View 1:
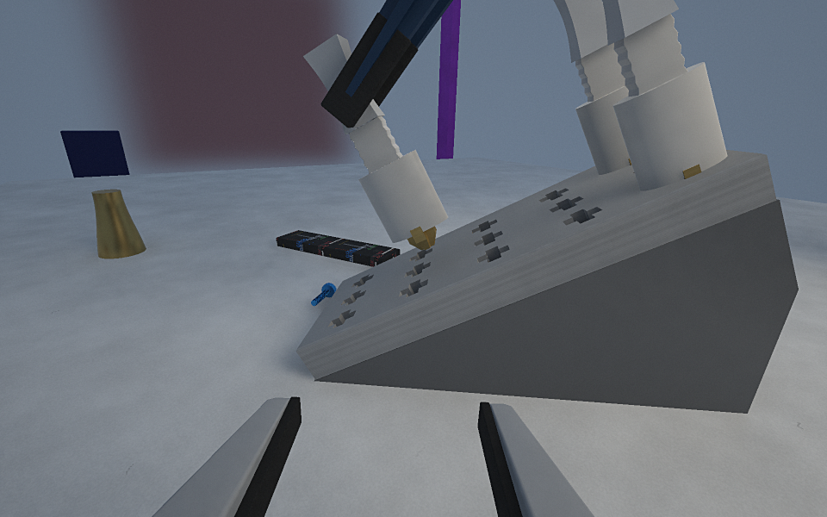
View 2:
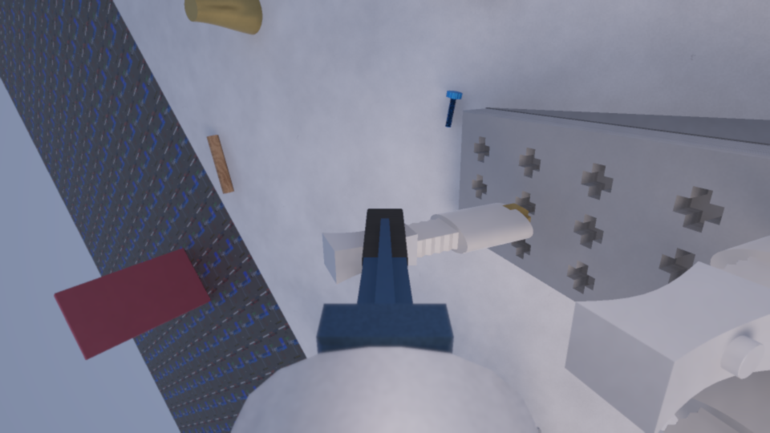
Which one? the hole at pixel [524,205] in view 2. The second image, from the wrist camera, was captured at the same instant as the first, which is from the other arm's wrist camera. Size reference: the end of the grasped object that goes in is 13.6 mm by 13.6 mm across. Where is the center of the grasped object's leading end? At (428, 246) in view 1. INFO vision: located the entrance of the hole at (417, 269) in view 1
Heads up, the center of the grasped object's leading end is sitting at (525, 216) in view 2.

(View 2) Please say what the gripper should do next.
Twist the grasped object 3.4 degrees counterclockwise, as seen from its rear end. Shift the grasped object 5.3 mm up in the image and 8.8 mm farther from the camera. Then guide it straight in.
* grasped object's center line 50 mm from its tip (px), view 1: (378, 149)
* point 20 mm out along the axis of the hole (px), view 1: (398, 234)
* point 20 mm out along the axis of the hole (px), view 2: (491, 212)
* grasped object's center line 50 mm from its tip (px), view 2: (432, 236)
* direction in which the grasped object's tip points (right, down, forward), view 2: [0.91, -0.16, 0.37]
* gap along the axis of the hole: 8.6 mm
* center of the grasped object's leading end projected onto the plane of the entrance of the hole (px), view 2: (539, 213)
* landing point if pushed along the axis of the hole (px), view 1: (436, 262)
